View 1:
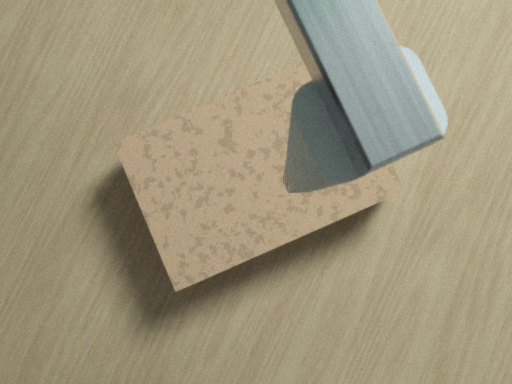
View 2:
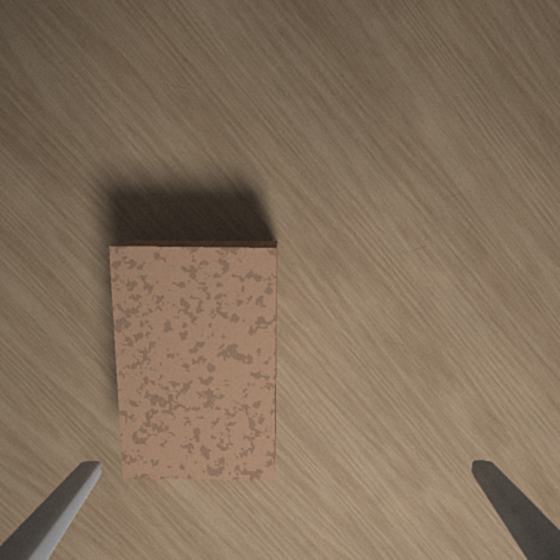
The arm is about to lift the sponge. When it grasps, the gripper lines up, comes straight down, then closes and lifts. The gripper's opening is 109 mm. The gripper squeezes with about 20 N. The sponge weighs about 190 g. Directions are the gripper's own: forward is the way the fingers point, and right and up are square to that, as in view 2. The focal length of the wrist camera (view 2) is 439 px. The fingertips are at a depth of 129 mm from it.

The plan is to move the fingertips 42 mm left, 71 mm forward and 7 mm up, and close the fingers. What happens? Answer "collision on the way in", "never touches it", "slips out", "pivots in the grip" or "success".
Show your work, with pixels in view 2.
Open fingertips: [71, 360] and [312, 359]
Their height above the table: 27 mm
Way in: clear.
The fingers overlap it by 3 mm from their tips.
Width at the pads: 70 mm
Once gripped, the pads press on it head-on.
Weight: about 190 g
Center of mass: [202, 357], 3 mm horizontally from the middle of where it's gripped
The pads can hold that.
Answer: success
